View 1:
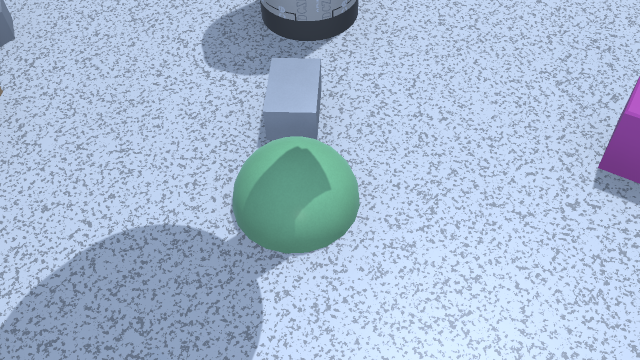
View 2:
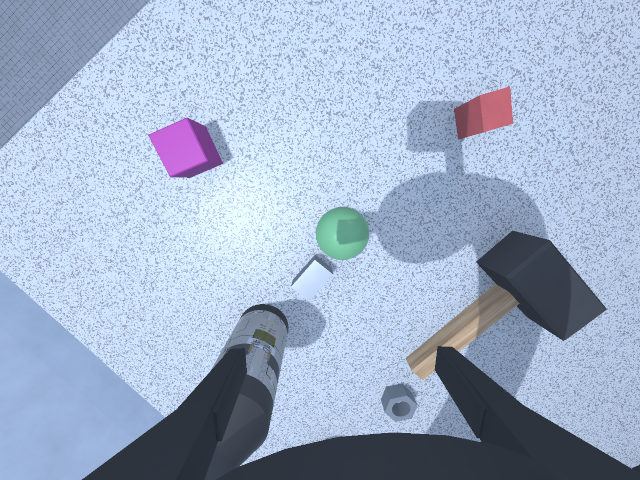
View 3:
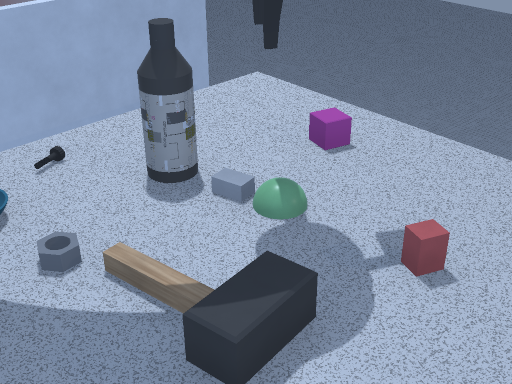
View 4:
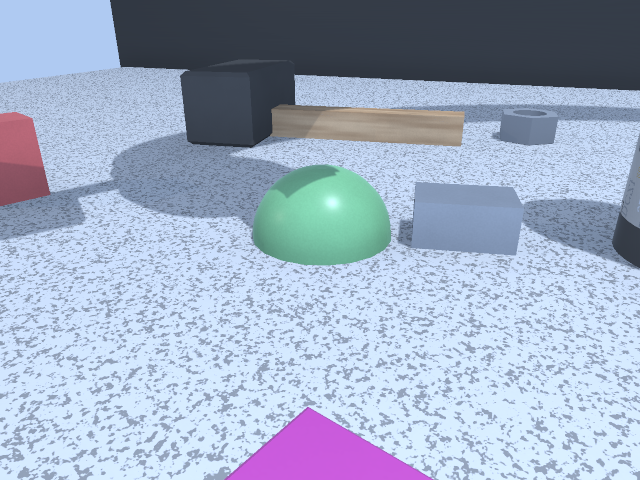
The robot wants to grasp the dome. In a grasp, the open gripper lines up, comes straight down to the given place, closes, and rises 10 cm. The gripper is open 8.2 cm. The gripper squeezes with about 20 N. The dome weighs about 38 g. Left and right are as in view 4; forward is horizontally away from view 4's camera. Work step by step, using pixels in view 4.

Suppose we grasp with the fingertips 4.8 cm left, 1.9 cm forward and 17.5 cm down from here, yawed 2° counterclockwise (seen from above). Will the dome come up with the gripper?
Open fingertips: [230, 174] and [311, 224]
Their height above the table: 1.5 cm
Way in: a finger hits the dome at [323, 207].
Answer: No.
